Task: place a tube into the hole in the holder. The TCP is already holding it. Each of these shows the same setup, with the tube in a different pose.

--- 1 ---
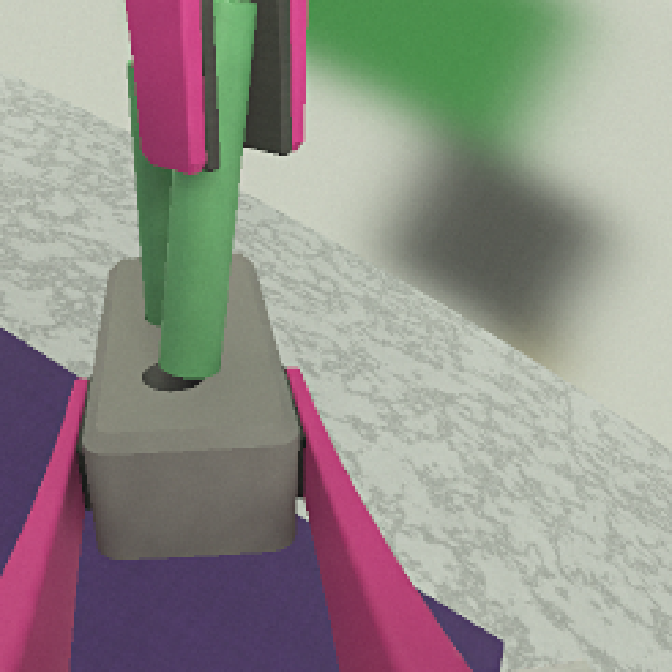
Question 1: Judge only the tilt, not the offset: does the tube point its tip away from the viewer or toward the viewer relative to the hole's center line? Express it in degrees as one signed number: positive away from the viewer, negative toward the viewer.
-1
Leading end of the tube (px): (189, 364)

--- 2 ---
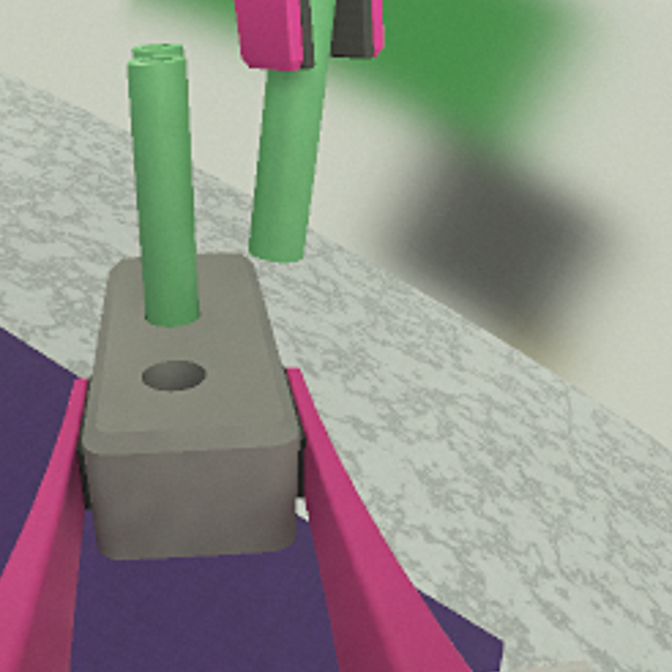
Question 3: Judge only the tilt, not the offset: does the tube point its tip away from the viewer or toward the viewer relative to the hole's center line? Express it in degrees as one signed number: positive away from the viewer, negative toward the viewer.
0
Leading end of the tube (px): (275, 252)

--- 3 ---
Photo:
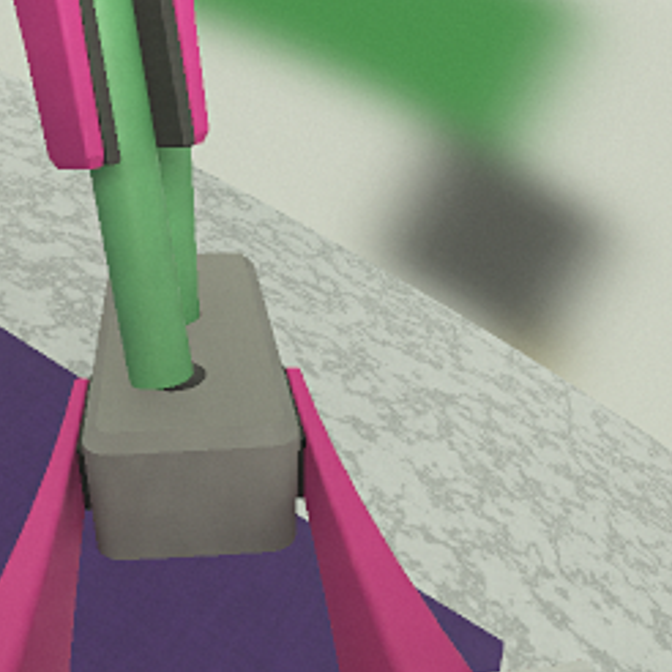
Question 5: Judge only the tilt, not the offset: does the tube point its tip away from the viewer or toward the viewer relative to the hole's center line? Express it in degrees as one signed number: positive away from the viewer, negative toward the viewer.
-7
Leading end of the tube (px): (161, 376)

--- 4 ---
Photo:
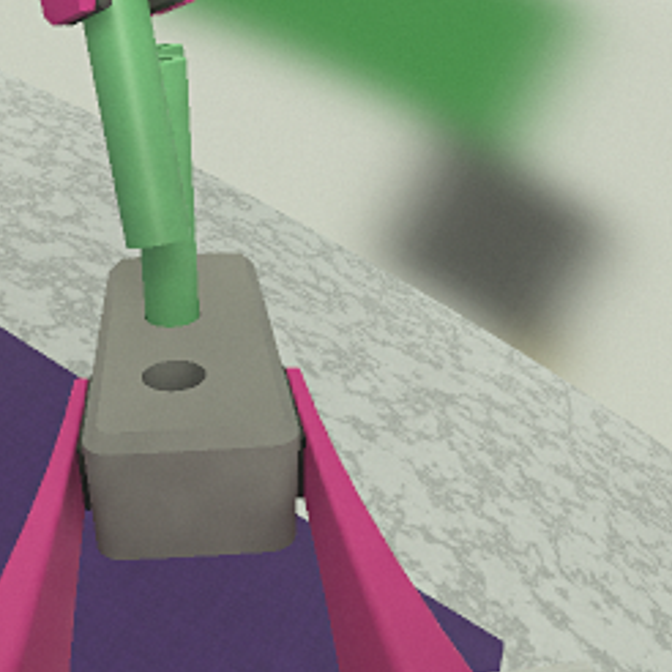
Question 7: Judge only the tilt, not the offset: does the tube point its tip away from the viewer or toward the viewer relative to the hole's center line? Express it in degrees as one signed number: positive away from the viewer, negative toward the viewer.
-12
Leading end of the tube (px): (159, 241)

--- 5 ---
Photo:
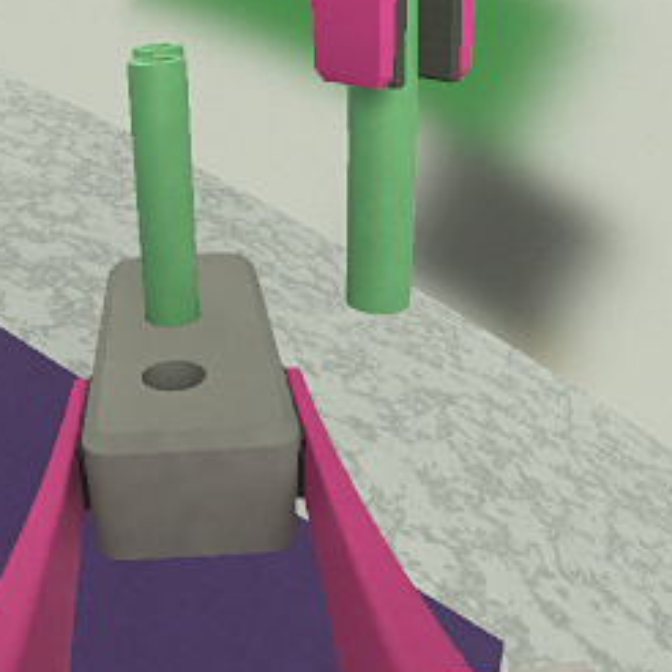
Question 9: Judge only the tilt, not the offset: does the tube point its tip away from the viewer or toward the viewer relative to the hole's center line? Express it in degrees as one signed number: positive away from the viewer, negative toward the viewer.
1
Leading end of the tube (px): (377, 301)

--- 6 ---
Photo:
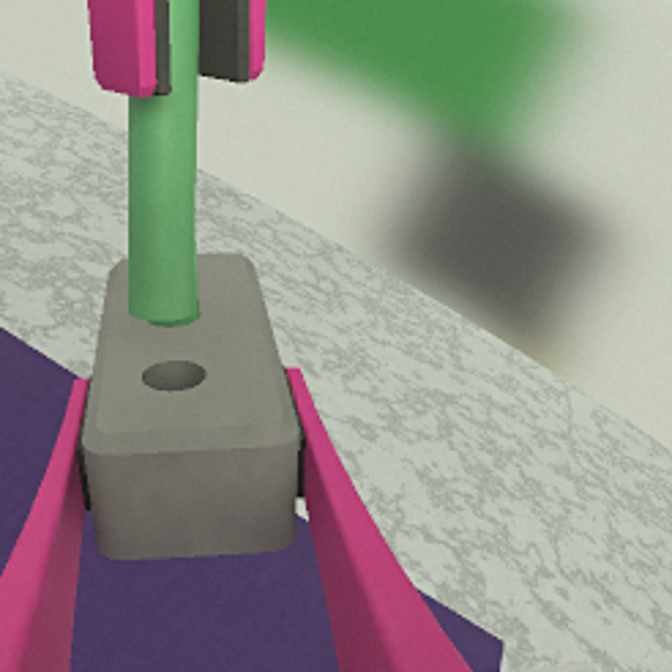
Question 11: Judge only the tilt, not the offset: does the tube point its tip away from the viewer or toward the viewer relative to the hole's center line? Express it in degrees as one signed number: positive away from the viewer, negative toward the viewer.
-6
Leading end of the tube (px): (160, 311)

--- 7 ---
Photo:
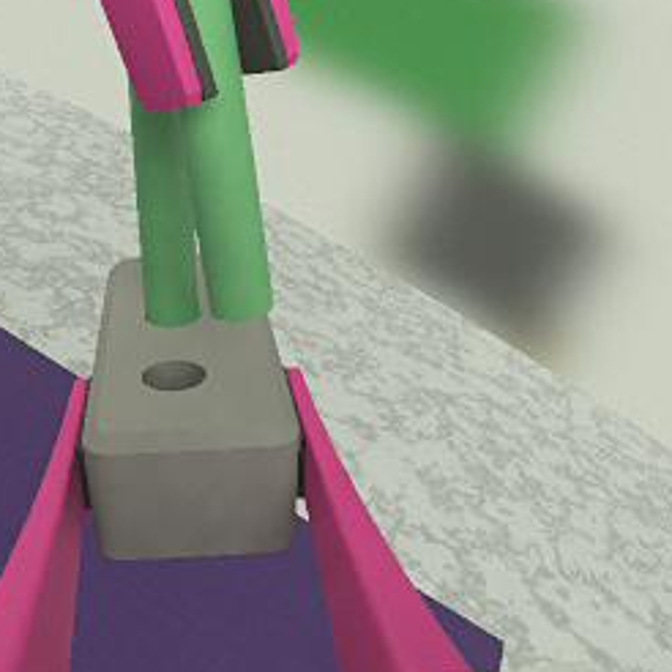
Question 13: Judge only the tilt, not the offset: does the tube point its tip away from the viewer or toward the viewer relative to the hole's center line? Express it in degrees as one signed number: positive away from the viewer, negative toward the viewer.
1
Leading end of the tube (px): (241, 307)
